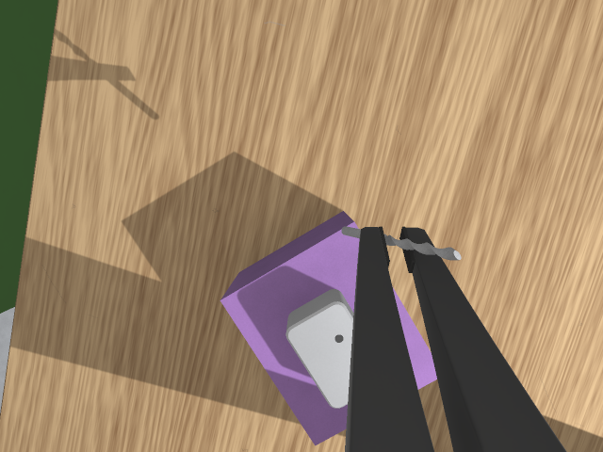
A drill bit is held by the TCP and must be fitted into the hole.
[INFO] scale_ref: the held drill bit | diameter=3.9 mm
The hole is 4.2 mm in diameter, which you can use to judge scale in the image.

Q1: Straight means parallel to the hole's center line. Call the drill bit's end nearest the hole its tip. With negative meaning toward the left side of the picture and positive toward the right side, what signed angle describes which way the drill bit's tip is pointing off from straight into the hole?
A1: -24°
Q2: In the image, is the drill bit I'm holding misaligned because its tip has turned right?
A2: No
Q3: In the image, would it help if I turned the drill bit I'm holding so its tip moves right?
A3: Yes
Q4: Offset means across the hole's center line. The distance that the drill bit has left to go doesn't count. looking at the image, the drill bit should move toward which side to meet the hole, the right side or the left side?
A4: the left side
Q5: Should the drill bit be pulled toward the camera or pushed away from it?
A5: pushed
